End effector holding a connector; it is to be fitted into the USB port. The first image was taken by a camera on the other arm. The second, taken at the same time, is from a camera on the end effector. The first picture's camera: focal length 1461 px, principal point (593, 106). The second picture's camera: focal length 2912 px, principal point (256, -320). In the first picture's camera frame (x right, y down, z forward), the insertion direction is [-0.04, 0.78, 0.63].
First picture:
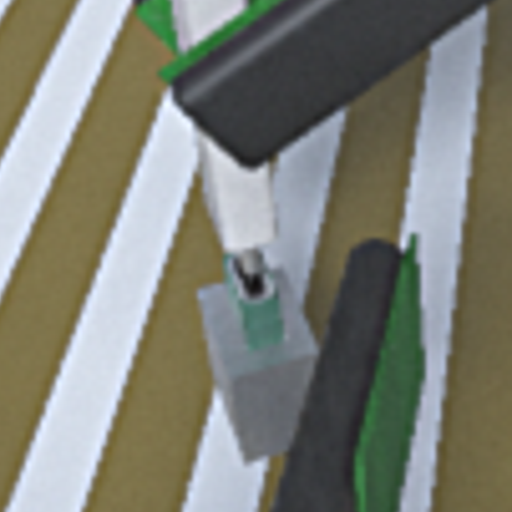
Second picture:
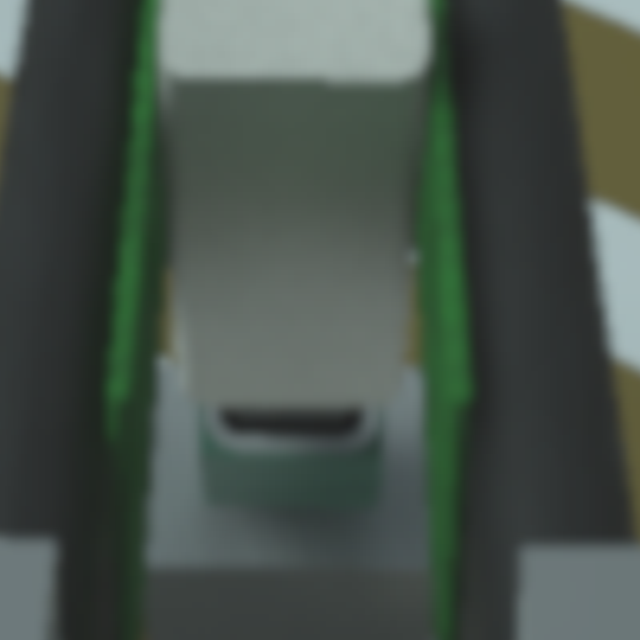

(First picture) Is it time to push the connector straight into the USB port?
Yes. It's lined up and straight, so guide it straight in.

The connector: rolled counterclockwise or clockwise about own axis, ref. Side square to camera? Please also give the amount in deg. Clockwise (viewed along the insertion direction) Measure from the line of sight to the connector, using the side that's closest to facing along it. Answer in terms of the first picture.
Can't tell exactly from this view: somewhere between 0° and 29° counterclockwise. A closer look or another angle would help.
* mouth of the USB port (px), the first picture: (250, 276)
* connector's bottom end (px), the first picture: (248, 256)
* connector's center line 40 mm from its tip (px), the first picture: (212, 26)
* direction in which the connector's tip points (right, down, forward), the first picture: [-0.04, 0.78, 0.63]
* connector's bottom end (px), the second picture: (290, 389)
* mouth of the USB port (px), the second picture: (291, 412)
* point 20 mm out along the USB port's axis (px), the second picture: (291, 282)
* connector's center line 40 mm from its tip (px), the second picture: (293, 88)
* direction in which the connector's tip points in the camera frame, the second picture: [0.01, 0.56, 0.83]
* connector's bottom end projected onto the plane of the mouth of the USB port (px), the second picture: (290, 414)
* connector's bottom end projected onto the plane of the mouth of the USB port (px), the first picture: (251, 276)

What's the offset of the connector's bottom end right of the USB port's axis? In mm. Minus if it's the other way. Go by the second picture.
0
